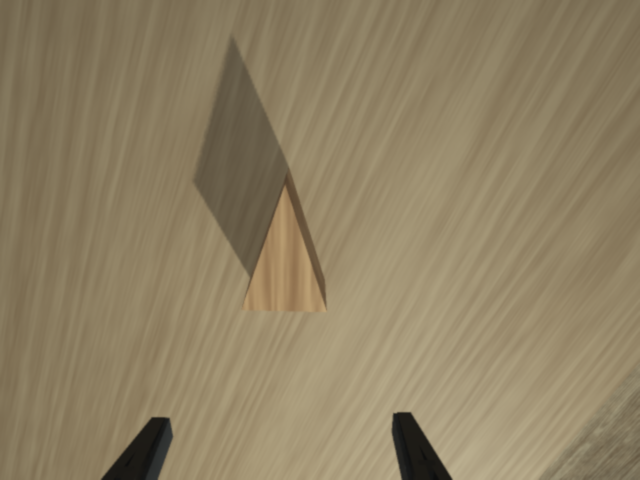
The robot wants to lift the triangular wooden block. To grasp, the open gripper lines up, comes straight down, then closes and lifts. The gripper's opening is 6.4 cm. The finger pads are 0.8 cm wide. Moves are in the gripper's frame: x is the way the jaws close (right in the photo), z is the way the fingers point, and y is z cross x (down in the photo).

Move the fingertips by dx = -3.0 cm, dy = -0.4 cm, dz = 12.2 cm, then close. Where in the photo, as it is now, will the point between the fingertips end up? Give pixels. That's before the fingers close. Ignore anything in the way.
[241, 243]

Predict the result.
A finger hits the triangular wooden block on the way in.

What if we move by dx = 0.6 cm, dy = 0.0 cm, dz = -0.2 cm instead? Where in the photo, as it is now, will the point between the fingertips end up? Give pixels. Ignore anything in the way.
[301, 428]

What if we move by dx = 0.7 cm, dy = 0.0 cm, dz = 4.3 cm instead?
[306, 335]

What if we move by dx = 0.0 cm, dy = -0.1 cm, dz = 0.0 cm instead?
[283, 422]
